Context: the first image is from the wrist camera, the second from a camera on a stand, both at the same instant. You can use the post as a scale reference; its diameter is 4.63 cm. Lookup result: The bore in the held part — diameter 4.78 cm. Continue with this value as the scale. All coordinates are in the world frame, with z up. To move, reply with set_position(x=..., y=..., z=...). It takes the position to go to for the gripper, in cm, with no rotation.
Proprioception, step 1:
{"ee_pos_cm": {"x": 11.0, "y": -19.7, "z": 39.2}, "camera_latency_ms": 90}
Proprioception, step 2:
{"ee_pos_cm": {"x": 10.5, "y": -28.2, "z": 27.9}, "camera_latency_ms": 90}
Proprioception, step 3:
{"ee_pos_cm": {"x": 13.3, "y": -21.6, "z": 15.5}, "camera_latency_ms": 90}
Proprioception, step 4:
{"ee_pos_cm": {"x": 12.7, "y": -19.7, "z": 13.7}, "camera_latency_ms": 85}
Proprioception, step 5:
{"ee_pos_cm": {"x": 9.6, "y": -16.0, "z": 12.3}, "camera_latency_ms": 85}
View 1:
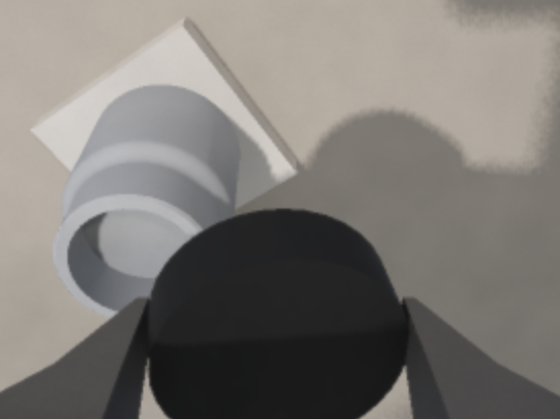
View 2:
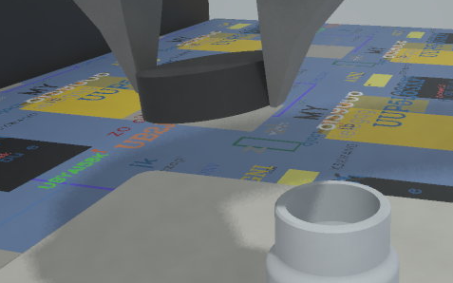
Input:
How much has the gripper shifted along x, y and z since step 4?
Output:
{"x": -3.1, "y": 3.7, "z": -1.4}

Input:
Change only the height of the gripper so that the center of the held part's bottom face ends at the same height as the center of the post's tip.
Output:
set_position(x=9.6, y=-16.0, z=8.0)

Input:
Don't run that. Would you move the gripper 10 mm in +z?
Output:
set_position(x=9.6, y=-16.0, z=13.3)
